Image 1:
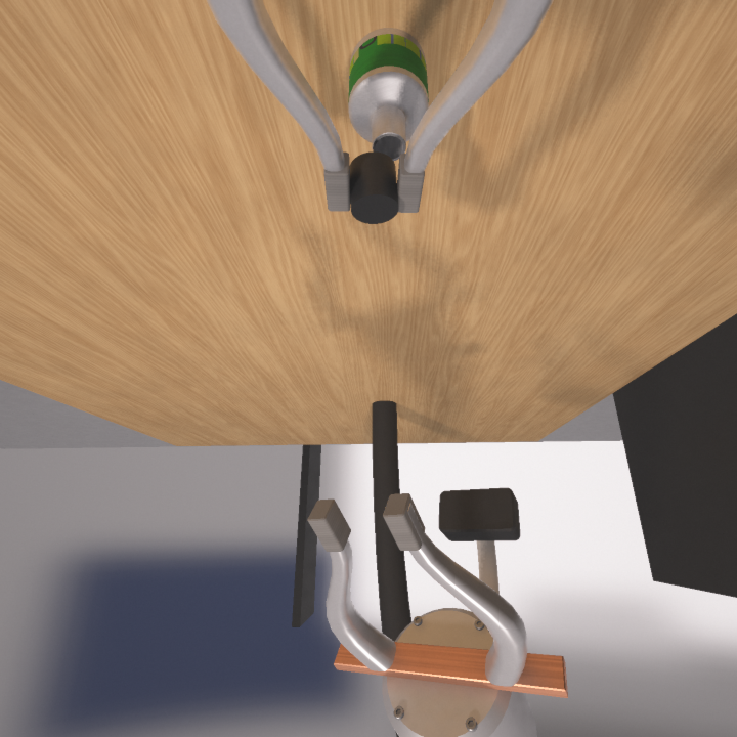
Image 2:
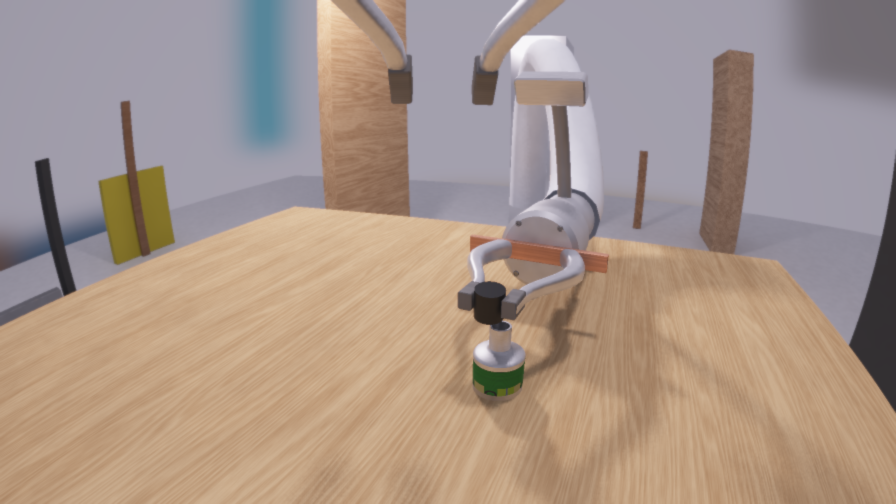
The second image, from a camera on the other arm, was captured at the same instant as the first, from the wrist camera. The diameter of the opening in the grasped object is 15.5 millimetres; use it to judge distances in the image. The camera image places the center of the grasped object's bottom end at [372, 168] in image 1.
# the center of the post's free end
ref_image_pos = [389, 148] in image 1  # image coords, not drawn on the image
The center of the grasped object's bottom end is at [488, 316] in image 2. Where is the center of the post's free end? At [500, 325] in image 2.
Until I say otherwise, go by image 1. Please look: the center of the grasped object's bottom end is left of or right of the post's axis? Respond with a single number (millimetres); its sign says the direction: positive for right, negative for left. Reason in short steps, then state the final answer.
Leading end at [372, 168], post at [389, 148]
Gap along the axis ≈ 6.8 mm
Pushed straight on, it lands at [372, 155]
Its miss has a component of 17.0 px left
Scale that way ≈ 2.53 px/mm
Offset = 17.0 / 2.53 = 6.7 mm
=> -6.7
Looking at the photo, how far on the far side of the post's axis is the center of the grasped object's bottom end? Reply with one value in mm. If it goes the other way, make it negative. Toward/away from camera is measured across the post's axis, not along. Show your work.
Image 1: leading end at [372, 168], post at [389, 148]
Image 2: leading end at [488, 316], post at [500, 325]
Let g be the gap along the axis, d the offset away from image 1's camera, and s the offset to the right in image 1
s ≈ -6.7 mm
In image 1 it looks 7.0 mm out along the axis: 0.66 g + 0.75 d + 0.02 s = 7.0
In image 2 it looks 5.3 mm out along the axis: 0.87 g - 0.47 d - 0.14 s = 5.3
Solving: g = 6.9 mm, d = 3.5 mm
=> 3.5
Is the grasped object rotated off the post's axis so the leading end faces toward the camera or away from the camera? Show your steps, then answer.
If it were straight, the grasped object would be seen about 44° from end-on
It's seen about 50° from end-on
Its tail end leans 50 - 44 = 6° away from the camera, so its leading end points toward the camera
=> toward
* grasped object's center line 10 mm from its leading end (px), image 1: [373, 190]
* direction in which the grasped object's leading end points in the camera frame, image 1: [-0.06, -0.96, 0.26]
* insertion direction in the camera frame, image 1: [0.00, -0.93, 0.36]
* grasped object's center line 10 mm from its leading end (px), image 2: [489, 302]
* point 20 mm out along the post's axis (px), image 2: [502, 295]
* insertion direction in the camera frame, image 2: [0.01, 0.94, 0.33]
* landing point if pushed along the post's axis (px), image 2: [488, 326]
